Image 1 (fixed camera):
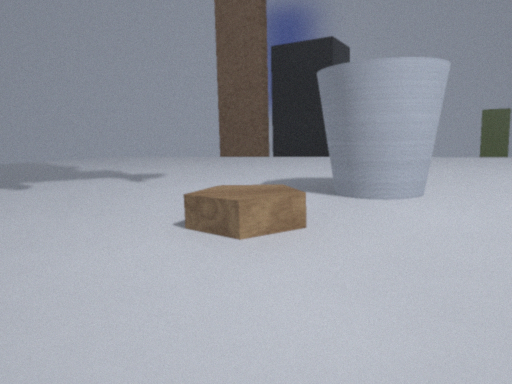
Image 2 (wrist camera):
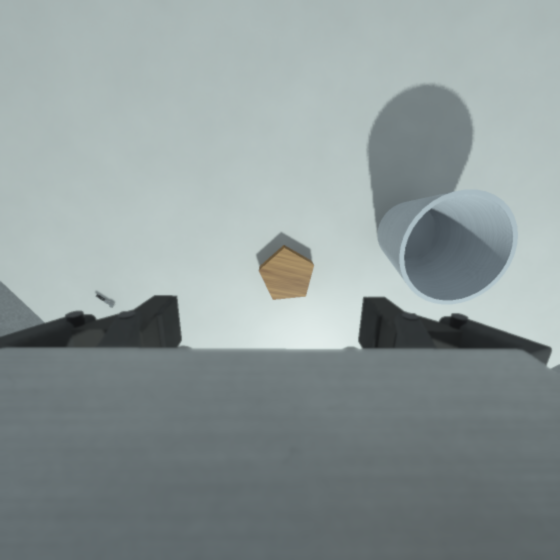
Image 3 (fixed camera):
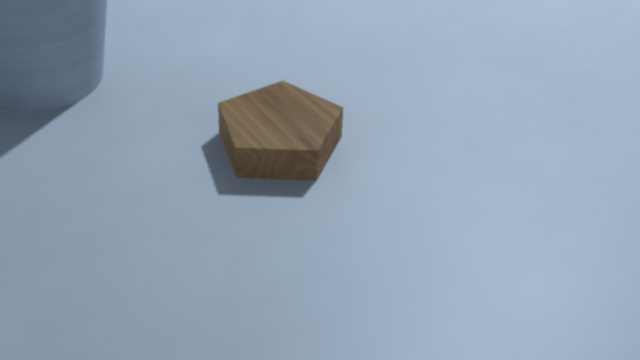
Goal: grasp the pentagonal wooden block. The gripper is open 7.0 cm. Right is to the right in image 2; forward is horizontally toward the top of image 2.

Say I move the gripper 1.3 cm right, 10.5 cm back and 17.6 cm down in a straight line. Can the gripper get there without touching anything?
Yes.
